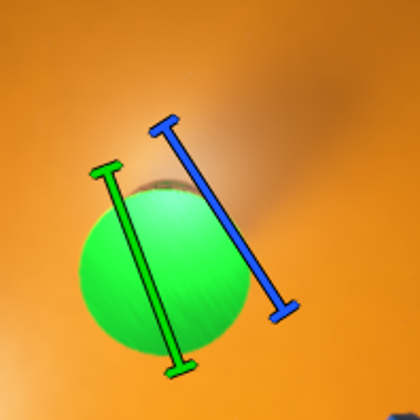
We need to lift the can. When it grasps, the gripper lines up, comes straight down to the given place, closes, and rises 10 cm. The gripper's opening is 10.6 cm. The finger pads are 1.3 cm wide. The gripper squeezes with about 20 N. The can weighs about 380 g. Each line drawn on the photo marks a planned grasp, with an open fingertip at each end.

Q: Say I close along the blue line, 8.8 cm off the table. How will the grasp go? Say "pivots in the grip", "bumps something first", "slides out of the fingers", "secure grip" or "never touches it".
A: slides out of the fingers
